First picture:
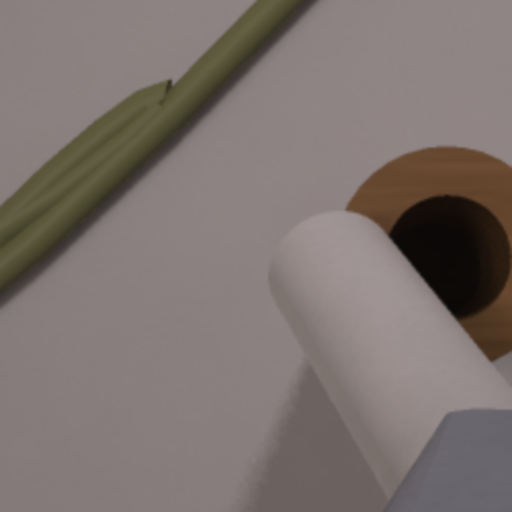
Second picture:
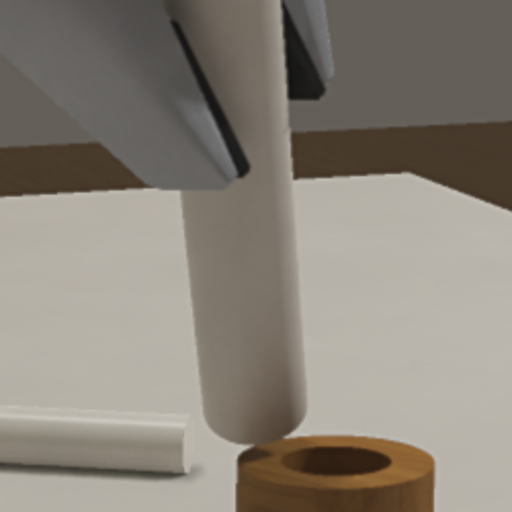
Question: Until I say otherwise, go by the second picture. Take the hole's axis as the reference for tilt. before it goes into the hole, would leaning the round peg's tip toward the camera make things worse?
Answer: no
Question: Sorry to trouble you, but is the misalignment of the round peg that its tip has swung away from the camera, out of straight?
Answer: Yes
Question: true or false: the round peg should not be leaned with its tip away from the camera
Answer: true
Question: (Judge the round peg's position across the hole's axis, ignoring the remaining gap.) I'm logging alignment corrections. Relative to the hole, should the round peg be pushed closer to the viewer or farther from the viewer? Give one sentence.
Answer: It should be pushed closer to the viewer.
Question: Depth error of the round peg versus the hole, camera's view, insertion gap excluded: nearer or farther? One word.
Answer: farther
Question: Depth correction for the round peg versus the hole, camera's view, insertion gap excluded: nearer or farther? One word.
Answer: nearer
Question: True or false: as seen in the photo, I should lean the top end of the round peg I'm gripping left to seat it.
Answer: False
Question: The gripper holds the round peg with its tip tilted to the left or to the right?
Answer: The tip is tilted to the right.
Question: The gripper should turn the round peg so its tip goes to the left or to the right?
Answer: So the tip goes to the left.
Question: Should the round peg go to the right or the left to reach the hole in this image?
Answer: The right
